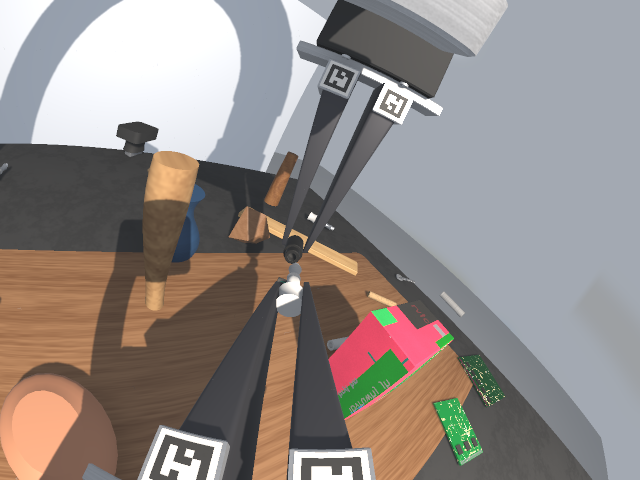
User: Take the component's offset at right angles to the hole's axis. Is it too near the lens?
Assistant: No
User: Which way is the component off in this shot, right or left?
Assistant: It's off to the right.
